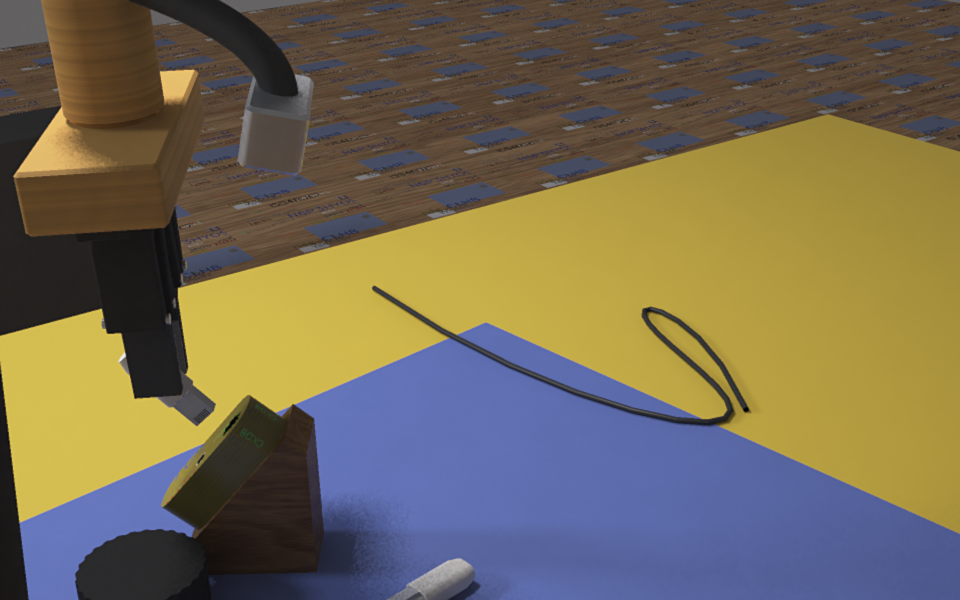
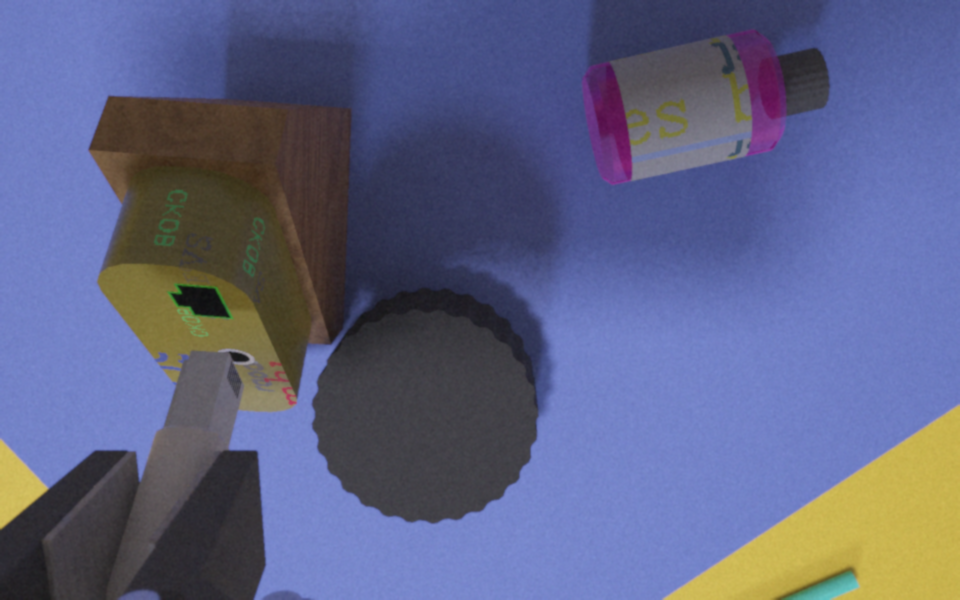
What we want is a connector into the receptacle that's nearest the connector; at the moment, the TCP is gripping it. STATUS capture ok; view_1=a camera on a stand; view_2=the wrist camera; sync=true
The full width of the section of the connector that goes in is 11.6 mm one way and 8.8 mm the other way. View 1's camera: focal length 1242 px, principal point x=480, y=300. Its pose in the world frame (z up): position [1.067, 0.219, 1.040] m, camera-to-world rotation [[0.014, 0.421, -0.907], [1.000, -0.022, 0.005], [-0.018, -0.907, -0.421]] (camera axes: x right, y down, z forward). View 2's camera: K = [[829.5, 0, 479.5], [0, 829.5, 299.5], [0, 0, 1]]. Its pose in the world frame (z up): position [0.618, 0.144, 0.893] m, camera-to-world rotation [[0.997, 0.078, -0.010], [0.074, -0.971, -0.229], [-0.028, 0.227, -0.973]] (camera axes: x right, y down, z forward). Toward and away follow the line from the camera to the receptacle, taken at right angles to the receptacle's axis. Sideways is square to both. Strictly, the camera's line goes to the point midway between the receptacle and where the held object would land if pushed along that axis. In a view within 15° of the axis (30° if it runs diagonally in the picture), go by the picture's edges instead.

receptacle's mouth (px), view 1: x=231, y=424
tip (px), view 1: x=206, y=415
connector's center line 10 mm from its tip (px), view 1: x=190, y=401
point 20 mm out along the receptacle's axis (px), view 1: x=195, y=400
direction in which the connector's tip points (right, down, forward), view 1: [0.68, 0.65, 0.32]
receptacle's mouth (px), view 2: x=204, y=301
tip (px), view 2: x=218, y=367
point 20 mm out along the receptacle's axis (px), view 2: x=178, y=403
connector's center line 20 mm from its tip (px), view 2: x=189, y=474
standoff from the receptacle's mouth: 13 mm
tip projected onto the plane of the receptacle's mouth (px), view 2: x=234, y=304
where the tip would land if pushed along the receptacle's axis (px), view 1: x=229, y=430
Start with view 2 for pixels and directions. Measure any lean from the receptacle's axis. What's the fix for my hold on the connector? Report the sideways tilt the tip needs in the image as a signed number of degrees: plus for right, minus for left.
-2°
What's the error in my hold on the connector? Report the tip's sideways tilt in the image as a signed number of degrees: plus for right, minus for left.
2°
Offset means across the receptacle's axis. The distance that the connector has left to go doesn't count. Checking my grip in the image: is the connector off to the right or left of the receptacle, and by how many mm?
Right, 5 mm
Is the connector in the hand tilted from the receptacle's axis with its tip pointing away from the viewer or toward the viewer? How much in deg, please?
away, 6°
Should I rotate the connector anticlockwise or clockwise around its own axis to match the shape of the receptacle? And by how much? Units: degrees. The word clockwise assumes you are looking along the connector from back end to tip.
clockwise, 2°
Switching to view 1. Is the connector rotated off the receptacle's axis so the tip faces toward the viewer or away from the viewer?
away
